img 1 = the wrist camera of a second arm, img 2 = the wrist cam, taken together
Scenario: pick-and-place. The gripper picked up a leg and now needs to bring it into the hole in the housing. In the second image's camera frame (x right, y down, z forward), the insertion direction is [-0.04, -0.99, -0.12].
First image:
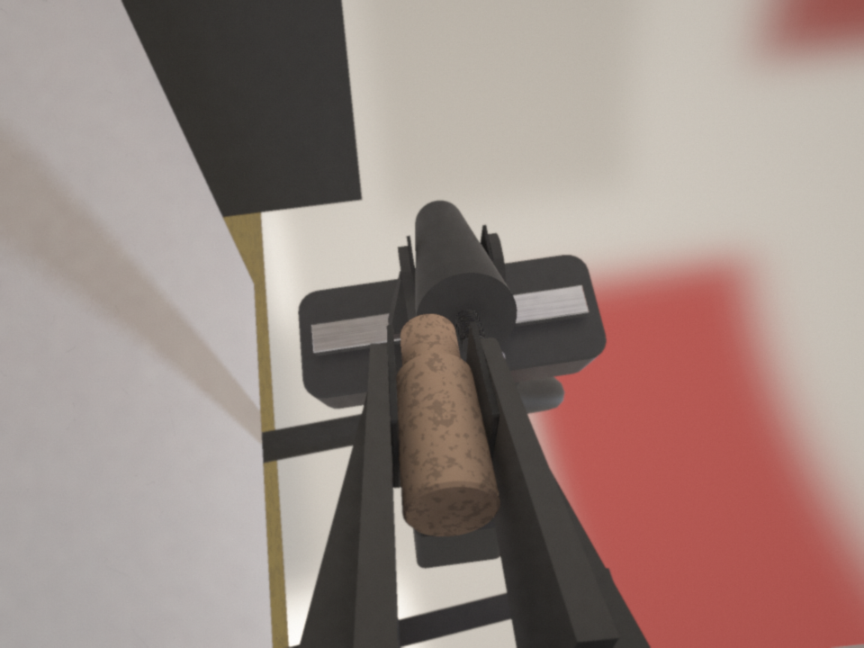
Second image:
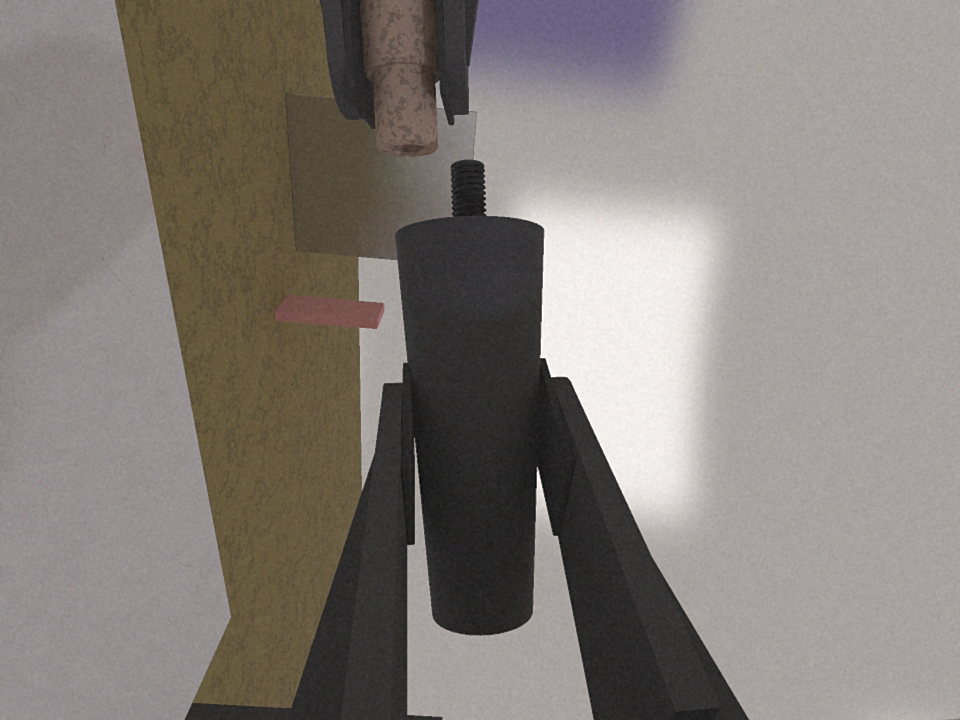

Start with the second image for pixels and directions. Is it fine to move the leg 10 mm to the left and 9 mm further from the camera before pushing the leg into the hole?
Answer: No. Tilt the leg's rear end 7 degrees further from the camera, pivoting on its tip. Then make that move, and push it straight in.
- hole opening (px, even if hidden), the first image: (427, 334)
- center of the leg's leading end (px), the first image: (474, 346)
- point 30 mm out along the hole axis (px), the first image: (417, 257)
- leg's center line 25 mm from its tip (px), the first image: (459, 292)
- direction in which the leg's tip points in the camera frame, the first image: [0.09, 0.53, -0.84]
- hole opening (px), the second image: (407, 150)
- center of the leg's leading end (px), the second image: (467, 165)
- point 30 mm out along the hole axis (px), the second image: (416, 313)
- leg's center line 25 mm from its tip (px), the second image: (472, 313)
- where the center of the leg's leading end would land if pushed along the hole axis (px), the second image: (466, 134)
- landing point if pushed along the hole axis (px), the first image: (478, 361)
